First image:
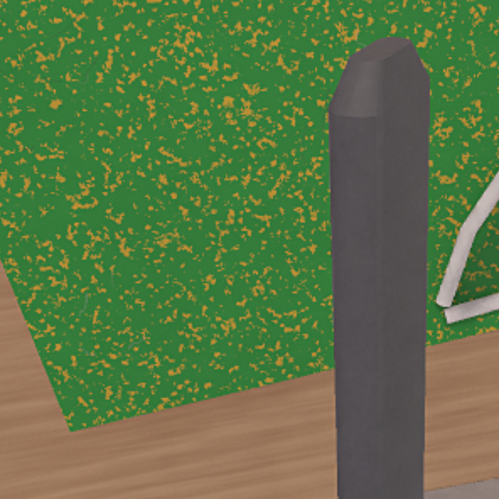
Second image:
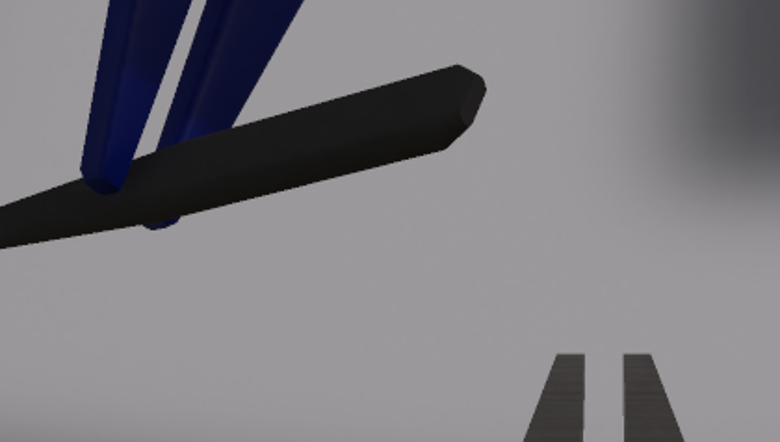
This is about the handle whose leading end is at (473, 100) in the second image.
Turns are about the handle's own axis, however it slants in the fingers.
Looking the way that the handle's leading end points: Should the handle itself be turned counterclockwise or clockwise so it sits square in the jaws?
Clockwise

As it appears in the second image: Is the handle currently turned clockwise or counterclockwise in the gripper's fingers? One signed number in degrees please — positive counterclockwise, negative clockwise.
-15.8

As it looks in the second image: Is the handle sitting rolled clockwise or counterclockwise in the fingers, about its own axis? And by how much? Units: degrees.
Clockwise, 15.8°
